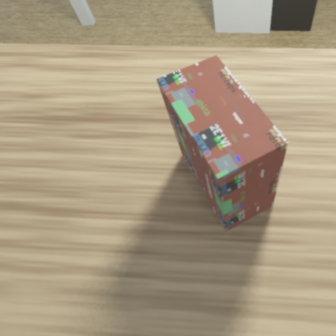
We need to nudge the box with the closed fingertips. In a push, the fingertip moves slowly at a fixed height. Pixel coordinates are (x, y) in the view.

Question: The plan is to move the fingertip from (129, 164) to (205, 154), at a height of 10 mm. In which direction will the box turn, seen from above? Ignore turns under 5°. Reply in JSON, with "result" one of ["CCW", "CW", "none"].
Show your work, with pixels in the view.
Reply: In the view, it goes mostly right.
The center of mass is at (221, 150). Projected to the push's height, it's at (224, 172).
The push's line passes above the center of mass.
Pushing right, above the center of mass, turns it clockwise.
Answer: {"result": "CW"}
